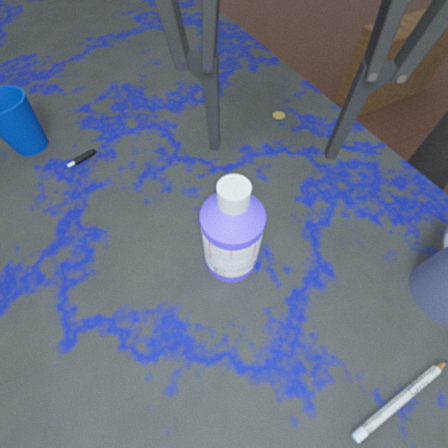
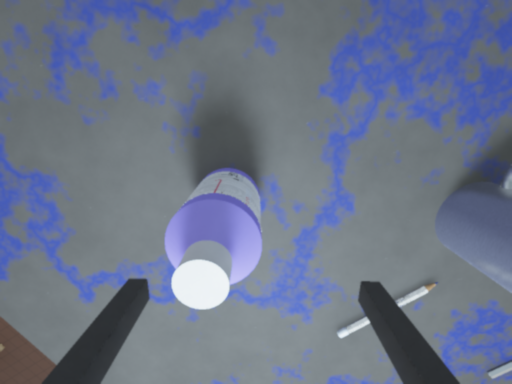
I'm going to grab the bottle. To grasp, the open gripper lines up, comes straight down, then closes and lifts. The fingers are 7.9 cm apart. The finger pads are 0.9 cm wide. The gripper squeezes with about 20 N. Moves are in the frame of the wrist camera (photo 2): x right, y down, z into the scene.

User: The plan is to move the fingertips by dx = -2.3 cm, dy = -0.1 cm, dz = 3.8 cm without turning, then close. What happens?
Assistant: It's held firmly, and lifts cleanly.

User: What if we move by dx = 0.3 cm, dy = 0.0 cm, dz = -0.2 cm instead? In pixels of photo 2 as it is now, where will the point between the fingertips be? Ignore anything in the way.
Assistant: [261, 291]

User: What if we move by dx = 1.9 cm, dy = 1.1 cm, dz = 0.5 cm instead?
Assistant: [302, 312]
